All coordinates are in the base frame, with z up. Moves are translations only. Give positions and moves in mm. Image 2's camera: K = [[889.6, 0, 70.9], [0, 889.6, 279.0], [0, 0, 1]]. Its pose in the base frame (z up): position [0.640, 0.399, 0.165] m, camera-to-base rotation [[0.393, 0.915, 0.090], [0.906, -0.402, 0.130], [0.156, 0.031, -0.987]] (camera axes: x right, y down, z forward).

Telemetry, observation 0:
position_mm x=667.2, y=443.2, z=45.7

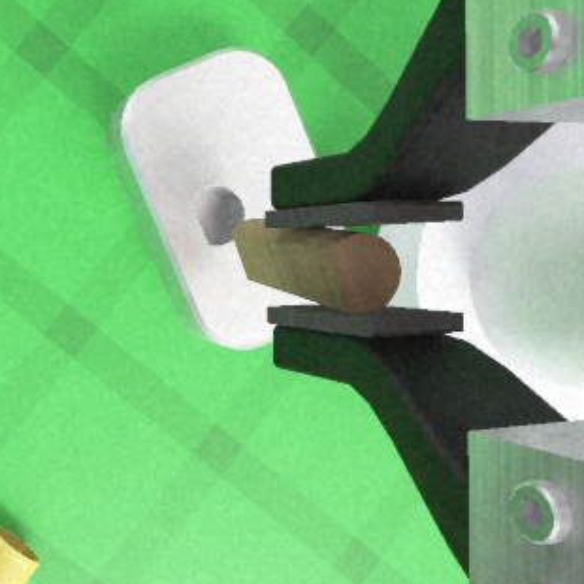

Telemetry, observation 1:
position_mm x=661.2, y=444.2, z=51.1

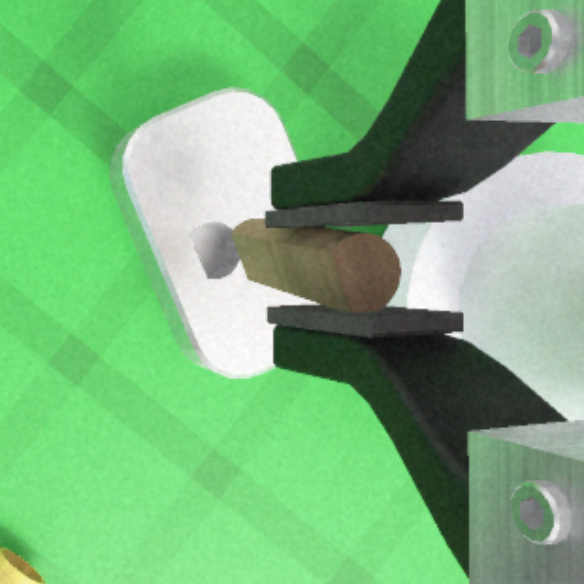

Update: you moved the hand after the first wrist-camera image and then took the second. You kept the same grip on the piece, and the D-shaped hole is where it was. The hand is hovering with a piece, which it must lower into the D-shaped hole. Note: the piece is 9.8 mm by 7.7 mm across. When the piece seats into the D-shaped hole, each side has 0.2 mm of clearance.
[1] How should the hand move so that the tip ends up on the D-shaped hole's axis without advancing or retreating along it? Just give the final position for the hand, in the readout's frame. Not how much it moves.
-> x=661.3, y=444.1, z=51.1

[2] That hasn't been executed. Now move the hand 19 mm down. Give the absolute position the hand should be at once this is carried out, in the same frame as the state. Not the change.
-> x=661.2, y=444.2, z=32.1

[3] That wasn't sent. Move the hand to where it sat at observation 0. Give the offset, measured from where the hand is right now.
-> x=6.0, y=-1.0, z=-5.4
